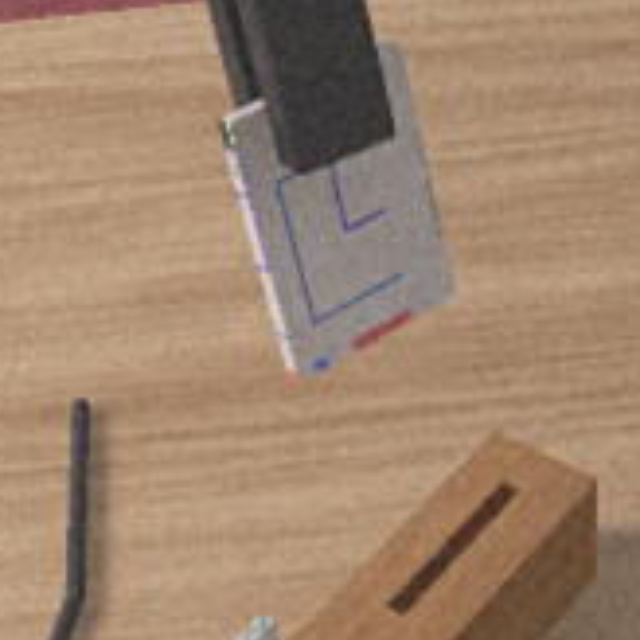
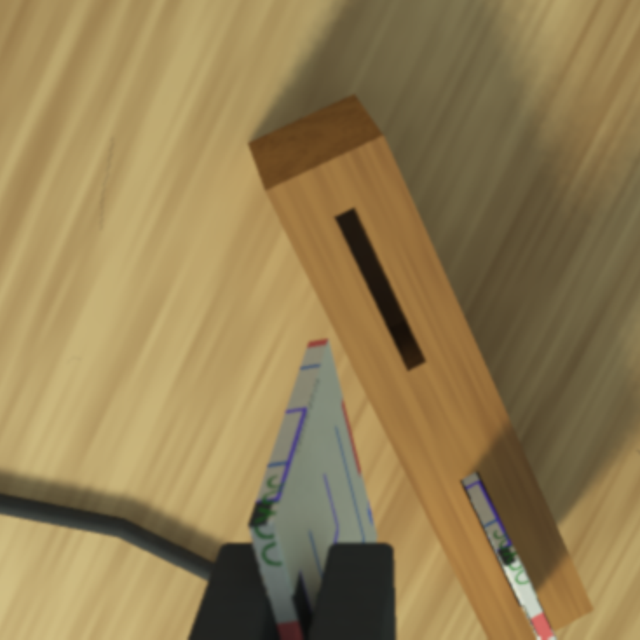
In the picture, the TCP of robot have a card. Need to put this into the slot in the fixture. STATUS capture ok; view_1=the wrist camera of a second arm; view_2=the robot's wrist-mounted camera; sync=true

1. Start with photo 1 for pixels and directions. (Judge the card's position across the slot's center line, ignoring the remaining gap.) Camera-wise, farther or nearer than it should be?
Farther
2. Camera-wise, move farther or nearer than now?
Nearer
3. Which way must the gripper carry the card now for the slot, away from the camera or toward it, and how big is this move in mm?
Toward the camera, 8 mm.
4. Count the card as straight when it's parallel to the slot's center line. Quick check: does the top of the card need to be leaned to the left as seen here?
No.
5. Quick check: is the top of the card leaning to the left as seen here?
Yes.
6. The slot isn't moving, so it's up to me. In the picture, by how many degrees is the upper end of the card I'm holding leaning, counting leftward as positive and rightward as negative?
7.3°
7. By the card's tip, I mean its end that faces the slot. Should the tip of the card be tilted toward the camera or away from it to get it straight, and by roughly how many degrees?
Away from the camera, 16.0°
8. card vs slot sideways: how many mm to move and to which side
7 mm, right
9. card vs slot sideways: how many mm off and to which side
7 mm, left
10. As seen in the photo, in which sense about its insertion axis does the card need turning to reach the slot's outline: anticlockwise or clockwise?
anticlockwise
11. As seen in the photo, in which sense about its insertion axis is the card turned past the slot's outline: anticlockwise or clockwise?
clockwise
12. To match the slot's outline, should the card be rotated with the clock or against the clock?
against
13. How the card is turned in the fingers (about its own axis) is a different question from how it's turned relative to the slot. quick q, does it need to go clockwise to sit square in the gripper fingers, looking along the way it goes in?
yes
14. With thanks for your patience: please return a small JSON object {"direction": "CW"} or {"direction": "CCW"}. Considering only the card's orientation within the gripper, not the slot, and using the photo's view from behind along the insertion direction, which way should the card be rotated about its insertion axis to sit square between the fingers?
{"direction": "CW"}
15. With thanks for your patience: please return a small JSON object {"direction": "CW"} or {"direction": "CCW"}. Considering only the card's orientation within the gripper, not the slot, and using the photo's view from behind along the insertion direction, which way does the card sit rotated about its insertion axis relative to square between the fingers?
{"direction": "CCW"}
